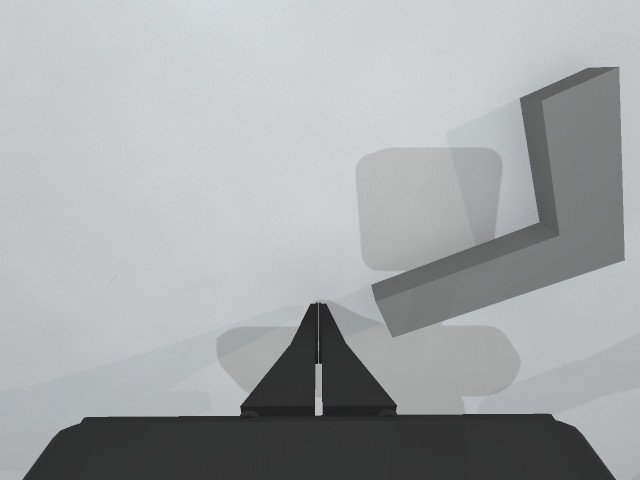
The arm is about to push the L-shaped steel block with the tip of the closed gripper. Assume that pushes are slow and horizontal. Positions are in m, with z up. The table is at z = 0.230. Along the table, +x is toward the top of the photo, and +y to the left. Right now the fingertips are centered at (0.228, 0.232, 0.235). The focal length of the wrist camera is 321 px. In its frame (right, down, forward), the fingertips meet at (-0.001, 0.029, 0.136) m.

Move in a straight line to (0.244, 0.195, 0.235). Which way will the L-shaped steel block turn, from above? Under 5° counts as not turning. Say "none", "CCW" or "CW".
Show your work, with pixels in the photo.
The push goes from (318, 307) to (411, 275).
In the photo, it goes mostly right.
The center of mass is at (514, 237).
The push's line passes through the center of mass.
Pushing right, through the center of mass, slides it with almost no turn.
Answer: none
